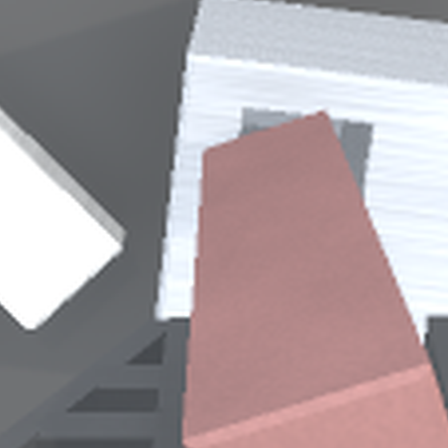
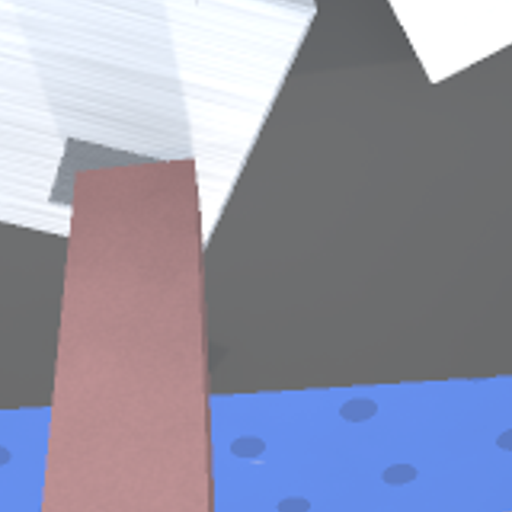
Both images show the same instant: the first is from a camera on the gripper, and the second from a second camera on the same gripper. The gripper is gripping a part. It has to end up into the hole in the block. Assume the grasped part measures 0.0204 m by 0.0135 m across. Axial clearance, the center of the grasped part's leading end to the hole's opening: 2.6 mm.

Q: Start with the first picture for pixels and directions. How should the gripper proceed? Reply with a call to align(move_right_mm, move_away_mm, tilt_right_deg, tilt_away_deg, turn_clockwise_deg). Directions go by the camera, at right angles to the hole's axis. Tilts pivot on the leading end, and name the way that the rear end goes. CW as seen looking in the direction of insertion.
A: align(4.2, -0.2, -1, 2, 25)
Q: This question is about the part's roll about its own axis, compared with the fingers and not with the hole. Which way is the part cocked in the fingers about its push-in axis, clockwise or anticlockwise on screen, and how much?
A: anticlockwise, 18°
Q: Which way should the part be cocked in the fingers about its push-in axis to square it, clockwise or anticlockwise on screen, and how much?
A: clockwise, 18°
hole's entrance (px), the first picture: x=302, y=158
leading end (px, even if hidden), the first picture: x=277, y=167
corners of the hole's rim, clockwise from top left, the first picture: x=244, y=109, x=373, y=125, x=360, y=207, x=233, y=192
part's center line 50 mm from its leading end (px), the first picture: x=295, y=273
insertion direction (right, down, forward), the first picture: [0.01, -0.20, 0.98]
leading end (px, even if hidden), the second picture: x=139, y=193
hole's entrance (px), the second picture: x=116, y=184
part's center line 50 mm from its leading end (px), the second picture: x=134, y=417
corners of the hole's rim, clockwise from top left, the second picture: x=69, y=138, x=184, y=166, x=159, y=227, x=49, y=202
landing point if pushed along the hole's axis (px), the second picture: x=139, y=184
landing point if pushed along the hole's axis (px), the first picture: x=277, y=162
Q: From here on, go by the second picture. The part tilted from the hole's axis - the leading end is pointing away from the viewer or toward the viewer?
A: toward
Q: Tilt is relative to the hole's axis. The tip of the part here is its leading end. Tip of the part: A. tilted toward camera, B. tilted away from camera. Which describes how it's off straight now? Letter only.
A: A
